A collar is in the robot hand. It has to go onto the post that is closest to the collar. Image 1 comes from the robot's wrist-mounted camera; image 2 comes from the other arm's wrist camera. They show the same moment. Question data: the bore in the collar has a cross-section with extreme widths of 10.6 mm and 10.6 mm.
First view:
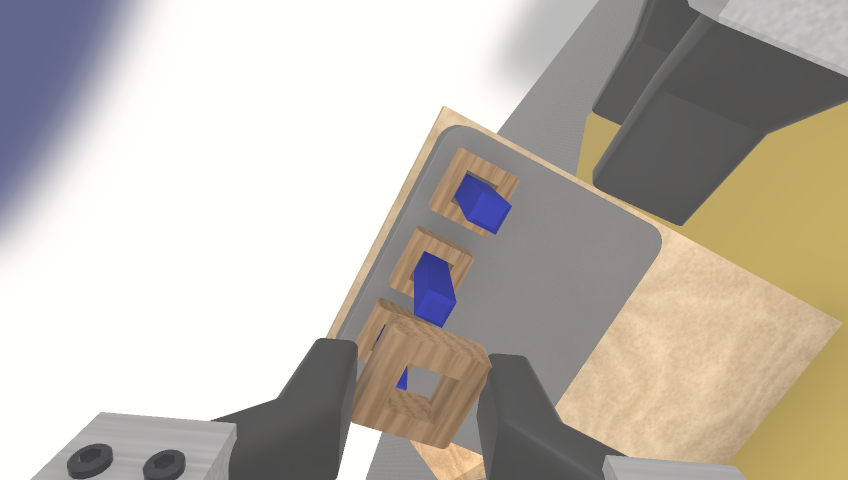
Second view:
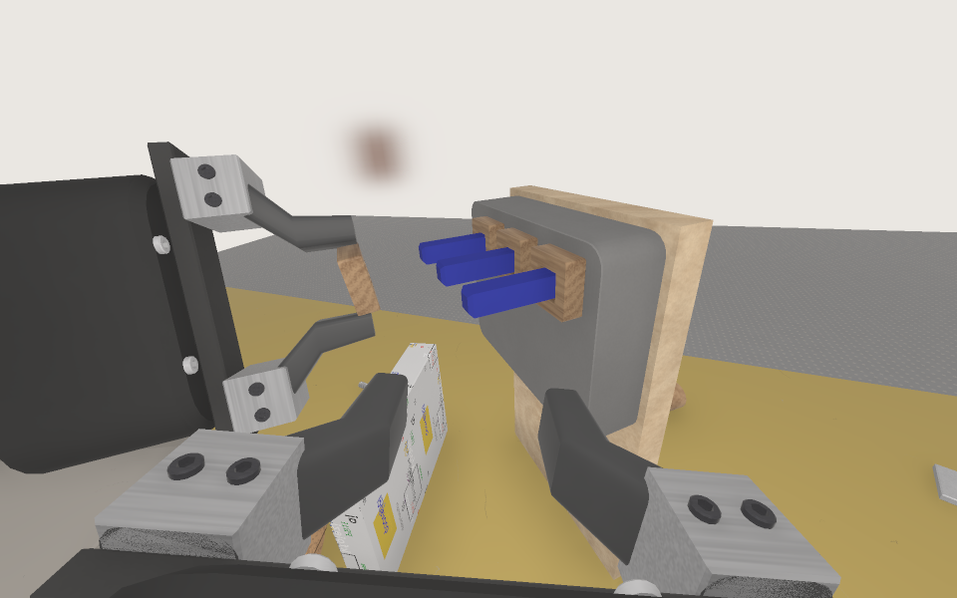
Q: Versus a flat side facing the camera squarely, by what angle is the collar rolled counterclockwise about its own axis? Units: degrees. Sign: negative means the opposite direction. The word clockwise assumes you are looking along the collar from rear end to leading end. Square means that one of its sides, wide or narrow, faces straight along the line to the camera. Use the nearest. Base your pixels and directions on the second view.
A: -18

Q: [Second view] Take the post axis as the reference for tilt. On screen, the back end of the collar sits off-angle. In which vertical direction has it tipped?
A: Down

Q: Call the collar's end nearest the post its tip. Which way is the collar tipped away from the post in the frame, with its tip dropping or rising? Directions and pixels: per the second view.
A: rising

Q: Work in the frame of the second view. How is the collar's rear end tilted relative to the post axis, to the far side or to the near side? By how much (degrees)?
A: 4 degrees to the far side

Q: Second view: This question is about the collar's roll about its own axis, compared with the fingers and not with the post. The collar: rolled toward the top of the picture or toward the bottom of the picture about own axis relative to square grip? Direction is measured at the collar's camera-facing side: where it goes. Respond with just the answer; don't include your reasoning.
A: Down

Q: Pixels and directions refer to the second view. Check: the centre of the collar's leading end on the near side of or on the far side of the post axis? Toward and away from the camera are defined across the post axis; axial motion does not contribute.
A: Far side

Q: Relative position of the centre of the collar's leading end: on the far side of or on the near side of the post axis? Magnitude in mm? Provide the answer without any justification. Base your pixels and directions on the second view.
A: 2.2 mm to the far side
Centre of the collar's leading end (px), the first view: (417, 369)
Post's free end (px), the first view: (435, 311)
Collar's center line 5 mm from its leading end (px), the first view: (420, 385)
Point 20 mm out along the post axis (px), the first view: (440, 351)
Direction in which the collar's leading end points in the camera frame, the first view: [-0.12, -0.33, 0.93]
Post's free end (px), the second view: (438, 274)
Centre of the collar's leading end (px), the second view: (369, 274)
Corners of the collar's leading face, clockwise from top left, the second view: (357, 241), (375, 290), (381, 310), (361, 255)
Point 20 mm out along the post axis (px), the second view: (384, 284)
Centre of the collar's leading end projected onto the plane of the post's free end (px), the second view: (434, 262)
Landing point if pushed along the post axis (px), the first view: (416, 317)

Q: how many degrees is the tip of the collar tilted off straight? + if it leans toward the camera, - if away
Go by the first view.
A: +5°

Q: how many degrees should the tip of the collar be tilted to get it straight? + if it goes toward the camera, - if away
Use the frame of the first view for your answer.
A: -5°
